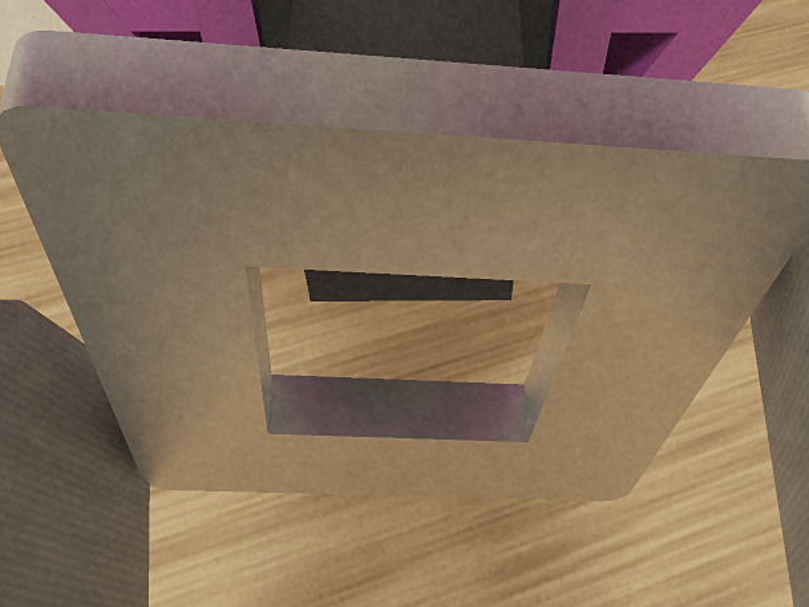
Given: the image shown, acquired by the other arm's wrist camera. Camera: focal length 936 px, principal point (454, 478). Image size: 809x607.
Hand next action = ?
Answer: Twist the held square ring 5° counterclockwise, as seen from its rear end. Then slide it straight on.
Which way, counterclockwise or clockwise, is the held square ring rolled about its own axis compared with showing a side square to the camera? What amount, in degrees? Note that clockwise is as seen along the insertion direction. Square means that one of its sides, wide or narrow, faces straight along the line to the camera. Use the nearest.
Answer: Clockwise, 4°
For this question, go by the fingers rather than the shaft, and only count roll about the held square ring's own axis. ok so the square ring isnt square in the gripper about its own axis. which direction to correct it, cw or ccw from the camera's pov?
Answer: ccw
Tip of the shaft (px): (408, 234)
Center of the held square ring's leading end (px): (409, 304)
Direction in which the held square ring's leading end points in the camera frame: [-0.02, -0.90, 0.43]
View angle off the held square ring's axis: 54°
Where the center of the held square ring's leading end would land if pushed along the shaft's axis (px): (409, 239)
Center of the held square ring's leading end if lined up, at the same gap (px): (409, 299)
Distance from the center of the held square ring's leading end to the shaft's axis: 0.5 mm
